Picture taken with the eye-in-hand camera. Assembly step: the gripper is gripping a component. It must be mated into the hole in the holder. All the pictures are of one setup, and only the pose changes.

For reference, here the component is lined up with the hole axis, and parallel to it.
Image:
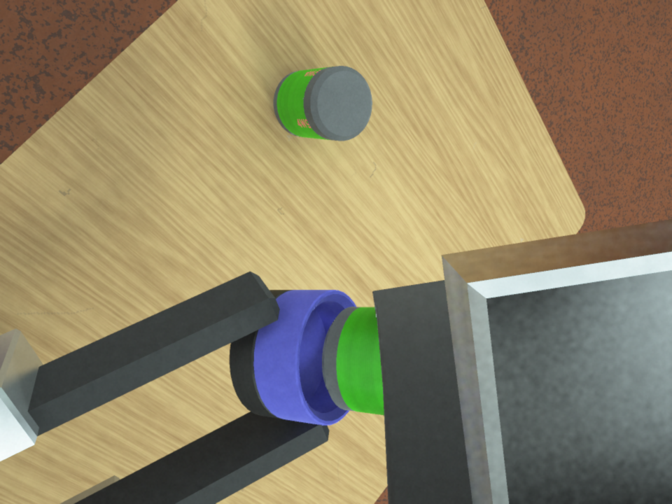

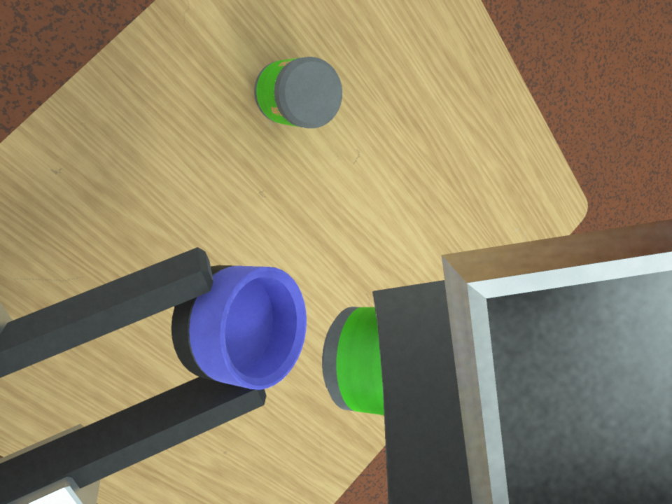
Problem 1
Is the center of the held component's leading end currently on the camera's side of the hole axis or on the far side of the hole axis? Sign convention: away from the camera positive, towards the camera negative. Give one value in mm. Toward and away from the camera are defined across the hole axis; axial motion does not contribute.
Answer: 3.0

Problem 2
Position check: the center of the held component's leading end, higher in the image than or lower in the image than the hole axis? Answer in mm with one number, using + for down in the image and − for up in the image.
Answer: 5.5

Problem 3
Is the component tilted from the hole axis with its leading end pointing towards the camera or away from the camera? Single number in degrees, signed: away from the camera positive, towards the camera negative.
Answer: -5

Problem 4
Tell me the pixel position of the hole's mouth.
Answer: (268, 327)

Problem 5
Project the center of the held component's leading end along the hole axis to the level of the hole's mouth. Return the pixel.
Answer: (271, 345)

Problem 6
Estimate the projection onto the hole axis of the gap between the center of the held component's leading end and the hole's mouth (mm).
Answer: 29.0

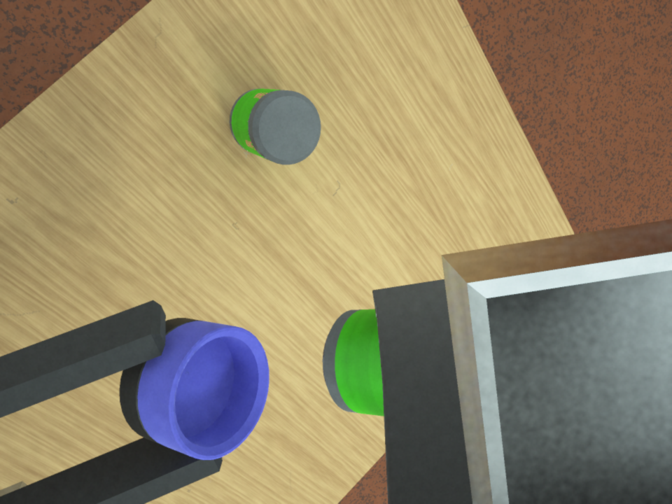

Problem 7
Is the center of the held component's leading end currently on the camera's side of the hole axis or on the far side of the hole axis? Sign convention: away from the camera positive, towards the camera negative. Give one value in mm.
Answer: 14.9

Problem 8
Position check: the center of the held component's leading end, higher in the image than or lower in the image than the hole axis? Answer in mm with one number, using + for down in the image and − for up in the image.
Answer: -16.7

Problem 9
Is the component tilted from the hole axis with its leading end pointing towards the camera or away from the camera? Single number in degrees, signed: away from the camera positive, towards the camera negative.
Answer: 3

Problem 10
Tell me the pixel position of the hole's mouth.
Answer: (225, 392)

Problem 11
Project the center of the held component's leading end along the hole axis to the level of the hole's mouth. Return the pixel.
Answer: (271, 345)

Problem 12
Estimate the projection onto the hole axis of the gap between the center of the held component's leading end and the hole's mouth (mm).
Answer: 30.4

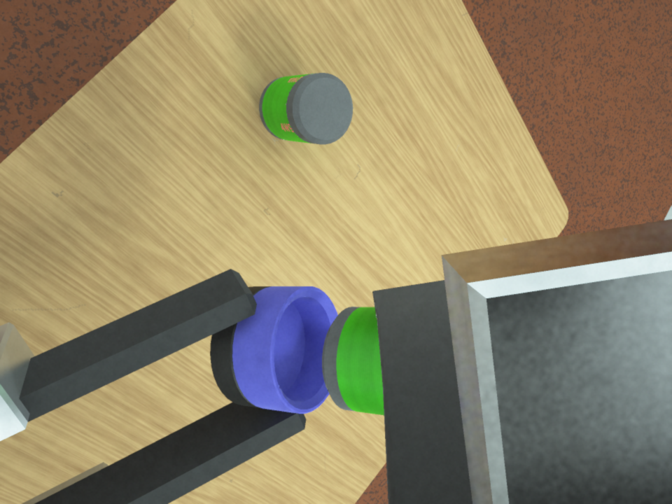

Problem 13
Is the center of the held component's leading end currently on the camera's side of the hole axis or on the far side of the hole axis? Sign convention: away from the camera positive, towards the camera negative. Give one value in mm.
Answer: -3.8

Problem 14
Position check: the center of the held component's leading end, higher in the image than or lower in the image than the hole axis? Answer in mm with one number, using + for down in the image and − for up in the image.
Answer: 1.7

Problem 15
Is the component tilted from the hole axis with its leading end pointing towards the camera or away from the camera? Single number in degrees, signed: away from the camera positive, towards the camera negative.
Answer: 0

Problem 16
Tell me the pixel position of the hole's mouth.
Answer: (310, 348)

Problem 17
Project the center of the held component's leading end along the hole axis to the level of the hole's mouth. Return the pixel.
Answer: (303, 353)

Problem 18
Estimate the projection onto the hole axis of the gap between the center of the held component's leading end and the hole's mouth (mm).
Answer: 14.9

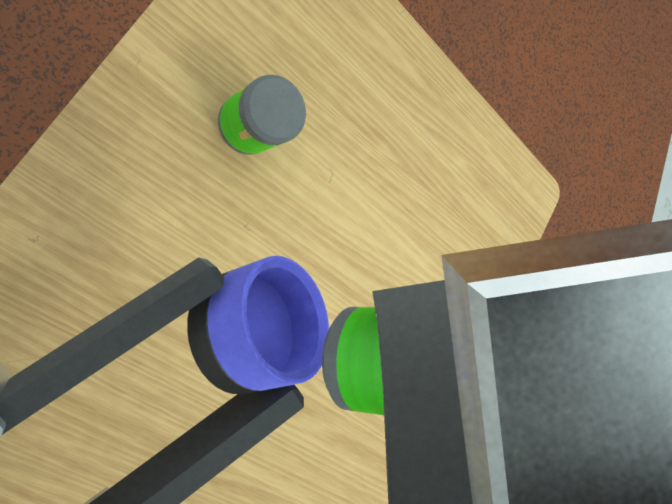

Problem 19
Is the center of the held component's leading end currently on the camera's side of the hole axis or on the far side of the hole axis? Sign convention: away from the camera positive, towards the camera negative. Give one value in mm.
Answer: 4.1

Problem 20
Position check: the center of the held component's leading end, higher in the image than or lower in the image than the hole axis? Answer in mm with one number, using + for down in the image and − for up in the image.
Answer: 14.9

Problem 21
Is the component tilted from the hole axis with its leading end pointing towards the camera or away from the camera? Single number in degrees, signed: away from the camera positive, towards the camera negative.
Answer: -2

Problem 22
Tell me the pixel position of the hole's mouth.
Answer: (290, 317)

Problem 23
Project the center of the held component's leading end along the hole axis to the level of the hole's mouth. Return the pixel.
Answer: (309, 364)

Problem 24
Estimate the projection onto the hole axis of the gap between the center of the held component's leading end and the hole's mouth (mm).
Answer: 13.3

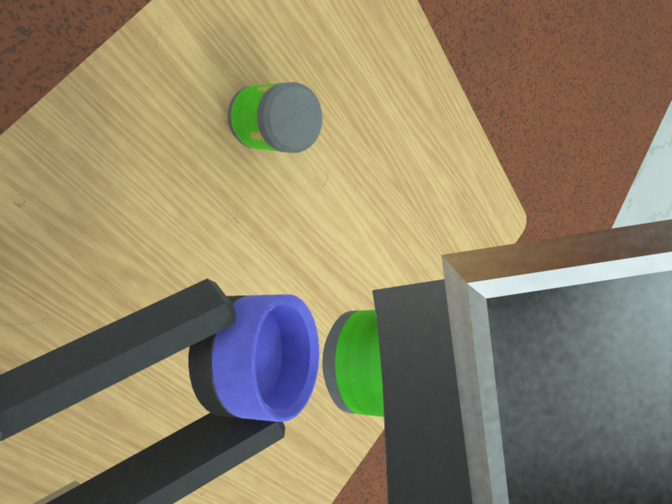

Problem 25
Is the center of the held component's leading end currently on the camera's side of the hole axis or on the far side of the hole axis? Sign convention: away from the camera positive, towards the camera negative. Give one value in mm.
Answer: -1.2

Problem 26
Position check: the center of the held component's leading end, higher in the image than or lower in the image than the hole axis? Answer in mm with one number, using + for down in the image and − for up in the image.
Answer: 0.6

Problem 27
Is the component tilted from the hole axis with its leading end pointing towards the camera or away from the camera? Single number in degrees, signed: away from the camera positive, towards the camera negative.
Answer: 9

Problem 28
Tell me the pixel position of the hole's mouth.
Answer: (289, 356)

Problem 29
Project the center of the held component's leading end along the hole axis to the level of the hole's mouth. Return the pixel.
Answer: (287, 358)

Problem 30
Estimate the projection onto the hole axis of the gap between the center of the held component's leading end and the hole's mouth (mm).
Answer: 20.8

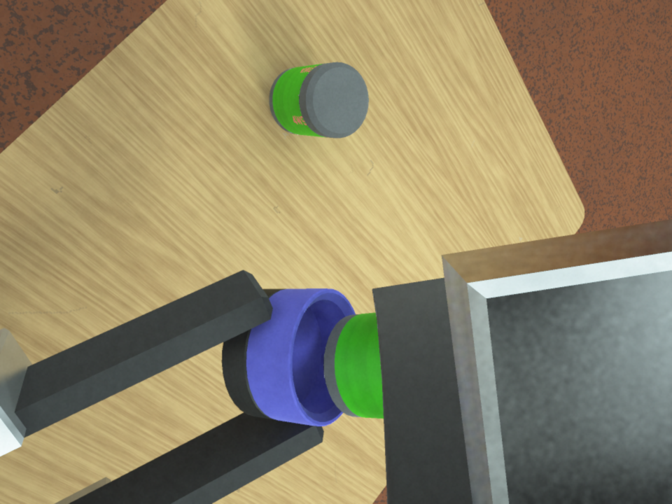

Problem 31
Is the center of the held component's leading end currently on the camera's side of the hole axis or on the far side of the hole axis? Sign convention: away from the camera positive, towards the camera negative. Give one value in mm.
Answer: 6.7

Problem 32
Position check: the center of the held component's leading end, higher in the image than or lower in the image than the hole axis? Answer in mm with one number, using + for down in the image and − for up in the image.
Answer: 2.0

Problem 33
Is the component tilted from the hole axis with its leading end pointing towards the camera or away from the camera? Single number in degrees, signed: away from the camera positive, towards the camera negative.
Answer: 9

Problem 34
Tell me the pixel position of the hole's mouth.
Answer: (329, 356)

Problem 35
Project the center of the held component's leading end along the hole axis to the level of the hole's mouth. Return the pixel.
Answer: (341, 364)

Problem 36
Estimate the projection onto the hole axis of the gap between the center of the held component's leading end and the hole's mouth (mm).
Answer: 3.5

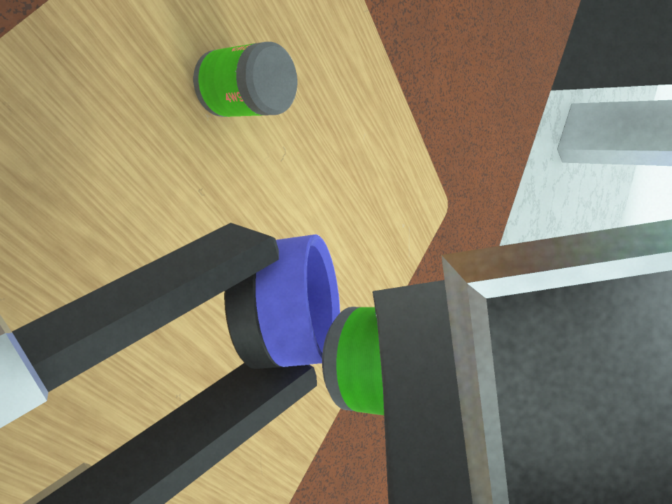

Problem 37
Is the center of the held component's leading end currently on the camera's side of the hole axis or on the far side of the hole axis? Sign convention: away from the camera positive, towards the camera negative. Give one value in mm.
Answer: -4.1

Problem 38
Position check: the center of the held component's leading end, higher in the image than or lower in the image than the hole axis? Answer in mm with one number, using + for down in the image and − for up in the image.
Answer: 17.9

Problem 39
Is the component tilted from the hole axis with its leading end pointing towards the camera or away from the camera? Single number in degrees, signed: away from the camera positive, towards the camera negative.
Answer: 18

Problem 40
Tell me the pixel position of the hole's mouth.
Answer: (324, 297)

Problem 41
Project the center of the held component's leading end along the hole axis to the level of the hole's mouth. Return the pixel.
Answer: (327, 358)

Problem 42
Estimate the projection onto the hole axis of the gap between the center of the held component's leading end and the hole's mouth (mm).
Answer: 5.5
